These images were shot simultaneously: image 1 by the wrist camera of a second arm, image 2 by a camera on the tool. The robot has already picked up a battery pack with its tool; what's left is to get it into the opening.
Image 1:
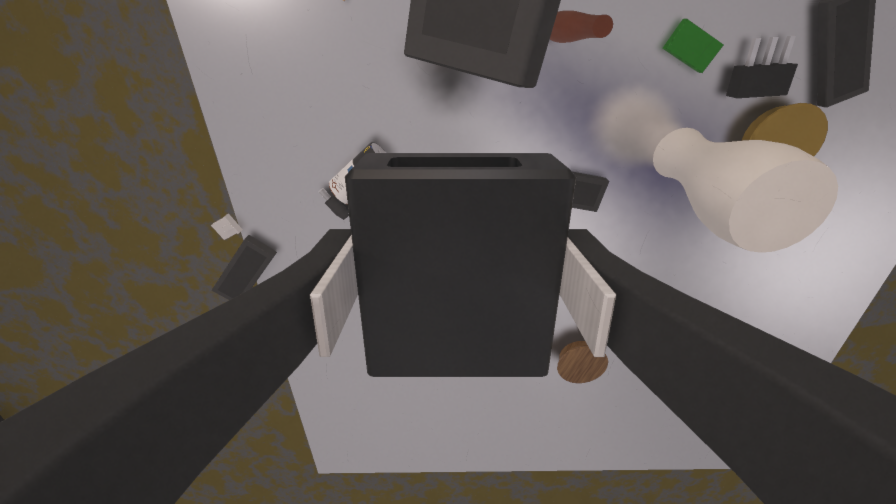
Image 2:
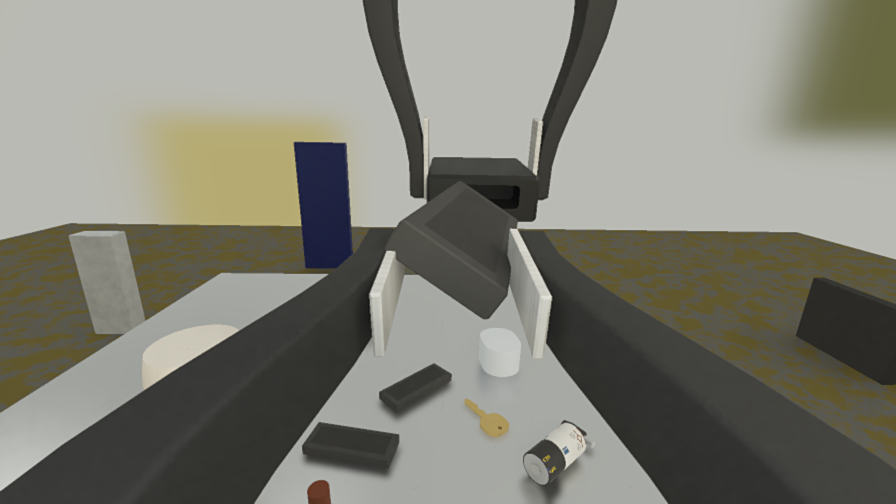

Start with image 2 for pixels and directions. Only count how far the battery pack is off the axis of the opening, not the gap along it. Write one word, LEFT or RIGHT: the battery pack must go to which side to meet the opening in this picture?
RIGHT
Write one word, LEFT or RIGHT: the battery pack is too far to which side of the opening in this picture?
LEFT
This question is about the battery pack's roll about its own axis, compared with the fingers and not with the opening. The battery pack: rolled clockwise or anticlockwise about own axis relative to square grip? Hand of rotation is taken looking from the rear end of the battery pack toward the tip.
clockwise
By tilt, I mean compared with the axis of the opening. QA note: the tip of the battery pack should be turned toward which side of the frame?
Left
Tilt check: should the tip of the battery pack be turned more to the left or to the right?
left
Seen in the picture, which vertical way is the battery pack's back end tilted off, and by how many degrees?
Up, 4°
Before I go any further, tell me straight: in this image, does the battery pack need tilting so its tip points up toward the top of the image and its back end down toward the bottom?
Yes
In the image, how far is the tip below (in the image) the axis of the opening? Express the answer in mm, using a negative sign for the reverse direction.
0.6
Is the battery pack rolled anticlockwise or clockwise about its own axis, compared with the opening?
clockwise
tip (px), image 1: (467,71)
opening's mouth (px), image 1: (454,161)
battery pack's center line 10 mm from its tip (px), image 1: (478,19)
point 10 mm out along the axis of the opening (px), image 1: (454,117)
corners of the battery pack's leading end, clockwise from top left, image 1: (403,55), (425,58), (534,87), (519,87)
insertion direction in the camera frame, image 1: [0.00, 0.90, 0.43]
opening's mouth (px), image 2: (485,196)
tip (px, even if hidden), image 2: (482,209)
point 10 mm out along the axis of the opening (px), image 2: (487,202)
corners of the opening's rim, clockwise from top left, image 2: (451,184), (520,185), (518,209), (451,208)
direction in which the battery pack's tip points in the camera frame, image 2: [0.20, -0.29, 0.94]
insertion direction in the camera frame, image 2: [0.00, -0.37, 0.93]
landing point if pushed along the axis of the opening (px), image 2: (479,198)
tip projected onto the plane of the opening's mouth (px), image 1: (465,161)
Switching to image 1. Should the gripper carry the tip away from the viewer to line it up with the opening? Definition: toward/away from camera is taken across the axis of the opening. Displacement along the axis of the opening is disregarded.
no
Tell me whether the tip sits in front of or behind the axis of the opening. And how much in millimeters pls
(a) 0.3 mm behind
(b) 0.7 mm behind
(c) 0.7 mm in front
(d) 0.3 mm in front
b
